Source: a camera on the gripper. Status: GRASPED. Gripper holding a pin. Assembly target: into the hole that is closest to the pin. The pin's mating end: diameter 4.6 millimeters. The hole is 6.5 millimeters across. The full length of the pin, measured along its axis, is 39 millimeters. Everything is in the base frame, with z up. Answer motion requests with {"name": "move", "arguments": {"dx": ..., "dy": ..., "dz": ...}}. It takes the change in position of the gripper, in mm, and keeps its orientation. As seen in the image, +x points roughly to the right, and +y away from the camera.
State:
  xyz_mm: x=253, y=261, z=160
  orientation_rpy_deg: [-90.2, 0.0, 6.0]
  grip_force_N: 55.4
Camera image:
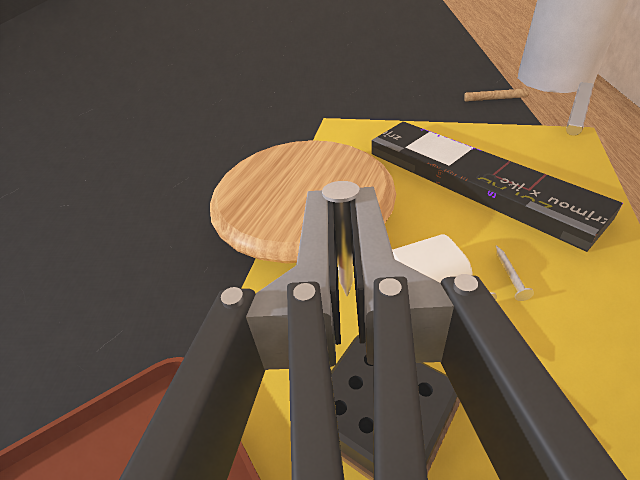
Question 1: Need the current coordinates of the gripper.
x=253, y=261, z=160
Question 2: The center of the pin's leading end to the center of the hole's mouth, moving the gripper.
{"name": "move", "arguments": {"dx": 1, "dy": 2, "dz": -64}}
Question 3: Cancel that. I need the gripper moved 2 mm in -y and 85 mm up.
{"name": "move", "arguments": {"dx": 0, "dy": -2, "dz": 85}}
